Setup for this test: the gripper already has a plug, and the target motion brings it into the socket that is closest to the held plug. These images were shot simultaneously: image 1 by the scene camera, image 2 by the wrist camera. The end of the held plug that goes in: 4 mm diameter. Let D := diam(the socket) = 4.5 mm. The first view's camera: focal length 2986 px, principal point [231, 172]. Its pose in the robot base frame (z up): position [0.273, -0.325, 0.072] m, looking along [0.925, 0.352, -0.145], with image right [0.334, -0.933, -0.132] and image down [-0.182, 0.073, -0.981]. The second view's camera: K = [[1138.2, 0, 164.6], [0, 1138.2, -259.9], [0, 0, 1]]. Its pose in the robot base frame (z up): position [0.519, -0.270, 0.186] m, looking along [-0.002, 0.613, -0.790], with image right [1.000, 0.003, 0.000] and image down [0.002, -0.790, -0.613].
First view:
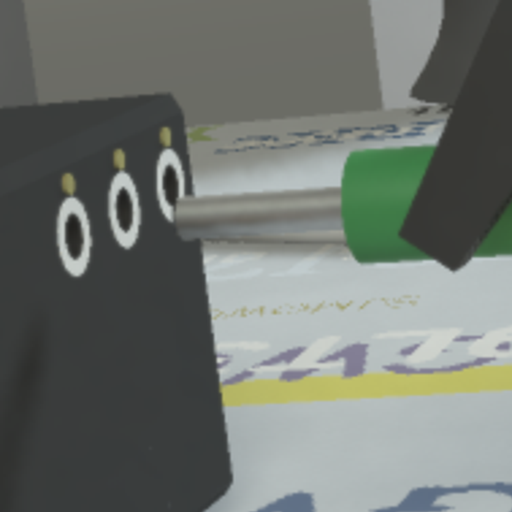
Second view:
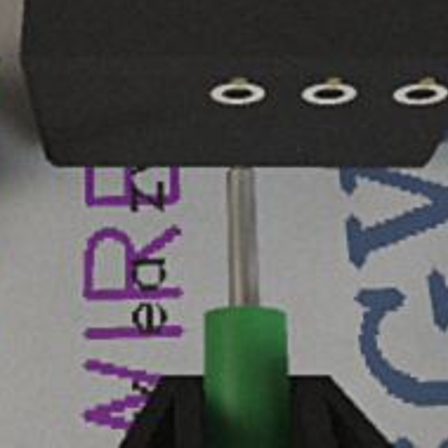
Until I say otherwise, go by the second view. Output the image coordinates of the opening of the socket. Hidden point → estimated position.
[237, 93]

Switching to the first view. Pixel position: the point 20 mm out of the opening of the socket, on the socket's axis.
[271, 222]

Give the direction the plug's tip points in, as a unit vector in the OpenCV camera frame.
[-0.93, 0.06, 0.36]

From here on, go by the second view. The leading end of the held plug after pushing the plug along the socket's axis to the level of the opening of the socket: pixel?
[237, 90]

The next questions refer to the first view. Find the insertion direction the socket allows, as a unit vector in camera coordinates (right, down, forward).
[-0.93, 0.07, 0.35]

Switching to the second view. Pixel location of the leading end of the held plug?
[240, 168]

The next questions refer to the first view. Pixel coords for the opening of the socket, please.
[73, 236]

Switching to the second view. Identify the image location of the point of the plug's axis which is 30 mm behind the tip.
[248, 425]

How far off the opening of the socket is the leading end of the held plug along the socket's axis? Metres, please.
0.0108 m

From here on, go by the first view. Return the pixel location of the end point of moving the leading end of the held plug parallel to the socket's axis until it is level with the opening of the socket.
[72, 226]

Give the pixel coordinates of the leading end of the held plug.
[177, 218]

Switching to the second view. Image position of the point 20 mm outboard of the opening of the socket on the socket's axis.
[243, 242]

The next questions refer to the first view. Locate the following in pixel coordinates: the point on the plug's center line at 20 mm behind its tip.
[380, 205]

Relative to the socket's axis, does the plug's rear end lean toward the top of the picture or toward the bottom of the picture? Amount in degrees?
Down, 0.5°
